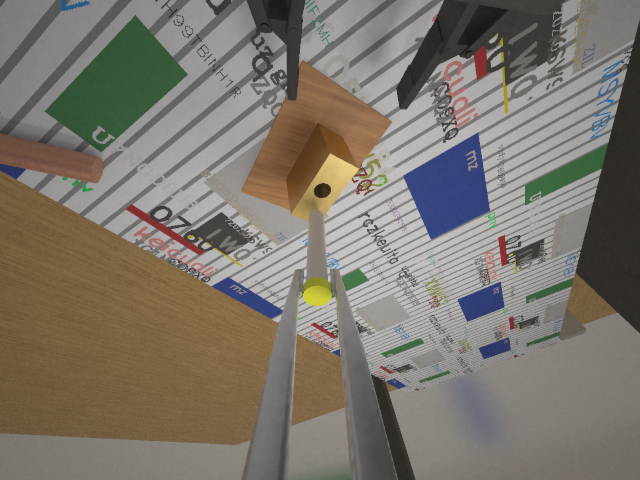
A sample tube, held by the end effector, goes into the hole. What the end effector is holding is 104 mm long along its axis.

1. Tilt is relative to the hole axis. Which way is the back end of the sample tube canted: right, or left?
It's canted left.
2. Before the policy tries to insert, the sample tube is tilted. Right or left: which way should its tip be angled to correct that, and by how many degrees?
Left, 6 degrees
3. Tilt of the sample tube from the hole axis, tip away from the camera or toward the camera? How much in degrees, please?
11 deg away
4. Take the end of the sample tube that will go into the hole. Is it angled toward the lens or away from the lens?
Away from the lens
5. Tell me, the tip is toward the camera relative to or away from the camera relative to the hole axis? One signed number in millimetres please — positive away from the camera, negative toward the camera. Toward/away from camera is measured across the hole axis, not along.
18
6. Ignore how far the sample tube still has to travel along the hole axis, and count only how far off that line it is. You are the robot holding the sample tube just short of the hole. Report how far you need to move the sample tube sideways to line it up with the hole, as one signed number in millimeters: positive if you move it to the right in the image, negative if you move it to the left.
+10 mm
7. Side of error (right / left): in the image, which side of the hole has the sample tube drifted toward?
Left
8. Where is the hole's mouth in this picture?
(322, 190)
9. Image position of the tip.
(316, 210)
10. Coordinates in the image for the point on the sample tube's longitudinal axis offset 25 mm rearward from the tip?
(316, 225)
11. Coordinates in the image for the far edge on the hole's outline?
(324, 197)
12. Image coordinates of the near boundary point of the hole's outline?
(320, 183)
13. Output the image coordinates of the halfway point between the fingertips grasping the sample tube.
(317, 270)
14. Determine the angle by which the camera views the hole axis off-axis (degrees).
35
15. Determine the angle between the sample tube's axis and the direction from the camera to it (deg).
28
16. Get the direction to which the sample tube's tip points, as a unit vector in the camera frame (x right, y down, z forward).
[-0.03, -0.58, 0.82]
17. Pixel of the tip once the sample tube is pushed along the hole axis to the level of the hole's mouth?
(315, 209)
